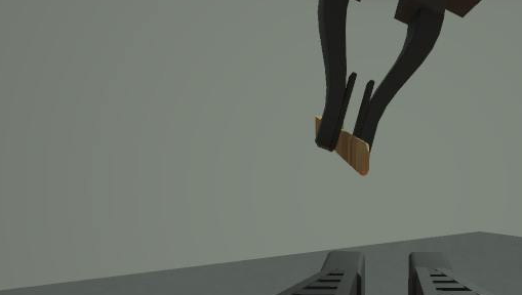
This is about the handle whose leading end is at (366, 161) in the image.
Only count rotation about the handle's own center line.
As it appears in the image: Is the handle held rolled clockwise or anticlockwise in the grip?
anticlockwise
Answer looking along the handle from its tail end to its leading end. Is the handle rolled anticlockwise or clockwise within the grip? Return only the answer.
clockwise
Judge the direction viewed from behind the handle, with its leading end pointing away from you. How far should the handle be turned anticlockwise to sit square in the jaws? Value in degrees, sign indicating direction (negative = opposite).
21
